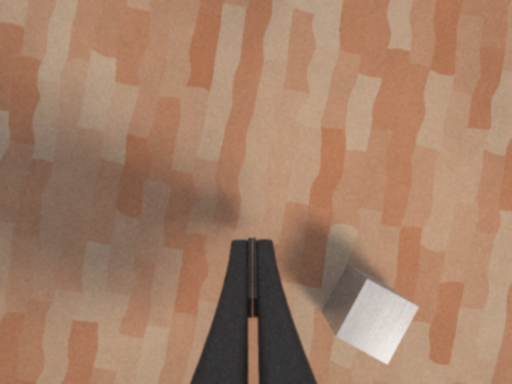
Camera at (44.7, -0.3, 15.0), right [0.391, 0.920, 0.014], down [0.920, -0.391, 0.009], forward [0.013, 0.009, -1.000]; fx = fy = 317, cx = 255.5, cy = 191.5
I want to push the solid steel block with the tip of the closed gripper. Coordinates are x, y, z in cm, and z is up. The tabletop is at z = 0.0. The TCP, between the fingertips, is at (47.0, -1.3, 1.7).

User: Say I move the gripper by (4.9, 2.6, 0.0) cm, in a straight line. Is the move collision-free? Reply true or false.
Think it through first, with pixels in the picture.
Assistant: Path of the gripper's tip: (252, 247) to (354, 330)
Height above the table: 1.7 cm to 1.7 cm
After 3.1 cm, a finger hits the solid steel block at (337, 336).
Answer: false
